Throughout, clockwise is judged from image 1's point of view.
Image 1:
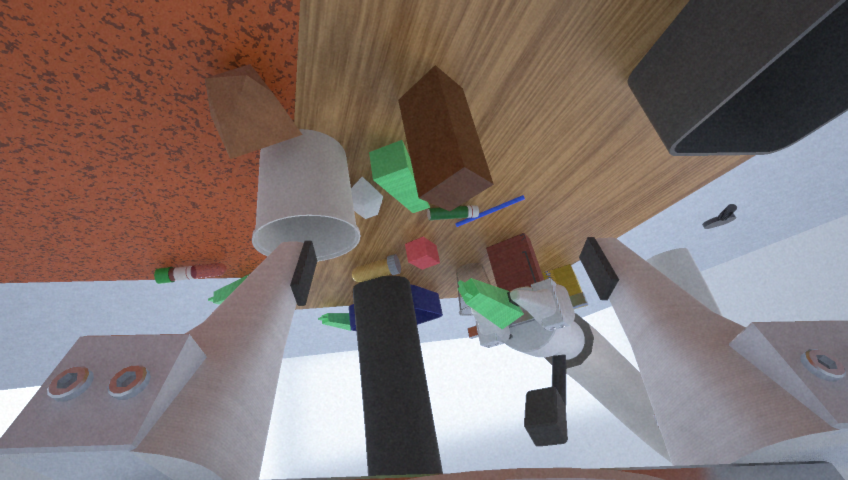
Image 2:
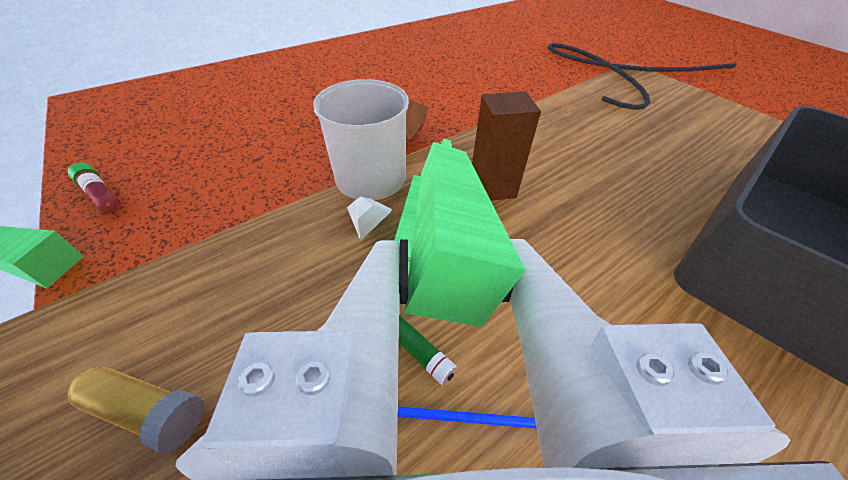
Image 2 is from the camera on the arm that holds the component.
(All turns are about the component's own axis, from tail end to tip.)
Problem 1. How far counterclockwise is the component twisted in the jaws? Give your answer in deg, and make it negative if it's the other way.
18
